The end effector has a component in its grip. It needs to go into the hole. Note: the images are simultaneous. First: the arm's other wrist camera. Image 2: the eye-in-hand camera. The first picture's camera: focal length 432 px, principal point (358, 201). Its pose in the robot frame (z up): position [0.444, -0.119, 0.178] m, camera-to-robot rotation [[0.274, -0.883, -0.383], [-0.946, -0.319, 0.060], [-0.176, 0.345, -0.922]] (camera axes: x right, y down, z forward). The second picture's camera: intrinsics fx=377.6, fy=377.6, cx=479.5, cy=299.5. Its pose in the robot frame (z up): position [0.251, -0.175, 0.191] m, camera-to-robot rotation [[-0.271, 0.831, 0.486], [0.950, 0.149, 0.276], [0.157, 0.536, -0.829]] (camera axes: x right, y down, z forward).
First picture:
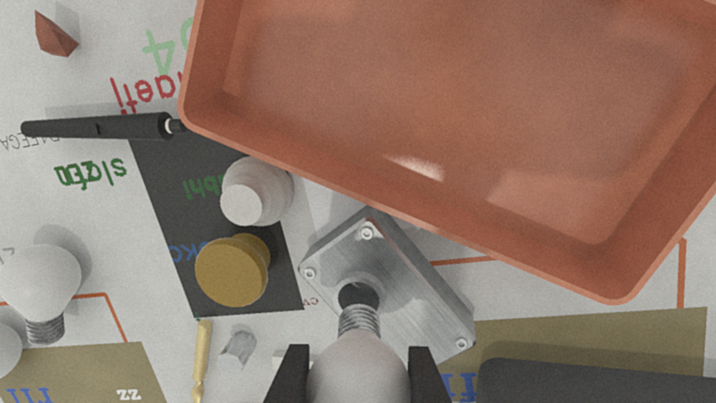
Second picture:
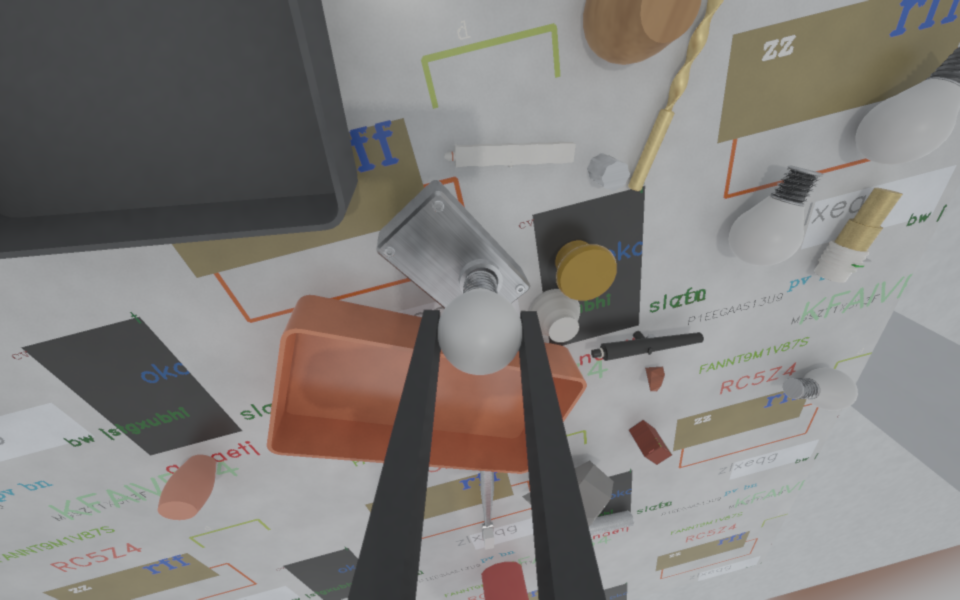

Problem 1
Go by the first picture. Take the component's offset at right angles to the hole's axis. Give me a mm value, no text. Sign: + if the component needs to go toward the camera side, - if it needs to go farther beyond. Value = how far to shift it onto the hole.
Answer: 3

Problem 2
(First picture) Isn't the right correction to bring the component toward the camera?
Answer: Yes

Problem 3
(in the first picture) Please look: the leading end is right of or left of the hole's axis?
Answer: Right

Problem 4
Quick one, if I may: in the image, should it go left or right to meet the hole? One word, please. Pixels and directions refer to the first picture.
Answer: left

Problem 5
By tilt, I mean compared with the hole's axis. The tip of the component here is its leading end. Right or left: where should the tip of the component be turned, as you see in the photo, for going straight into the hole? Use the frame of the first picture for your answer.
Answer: right

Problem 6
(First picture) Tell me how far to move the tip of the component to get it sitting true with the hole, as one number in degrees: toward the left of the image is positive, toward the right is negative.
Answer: -9°
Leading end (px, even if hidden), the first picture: (359, 320)
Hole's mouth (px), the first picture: (358, 300)
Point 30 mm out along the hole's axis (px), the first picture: (343, 347)
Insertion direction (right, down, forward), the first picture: [0.18, -0.35, 0.92]
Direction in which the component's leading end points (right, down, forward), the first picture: [0.01, -0.35, 0.94]
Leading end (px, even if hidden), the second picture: (480, 285)
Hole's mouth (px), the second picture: (481, 282)
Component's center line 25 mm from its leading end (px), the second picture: (480, 314)
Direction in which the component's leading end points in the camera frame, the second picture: [0.01, -0.54, 0.84]
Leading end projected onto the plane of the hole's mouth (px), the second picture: (477, 276)
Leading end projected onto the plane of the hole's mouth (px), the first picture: (362, 308)
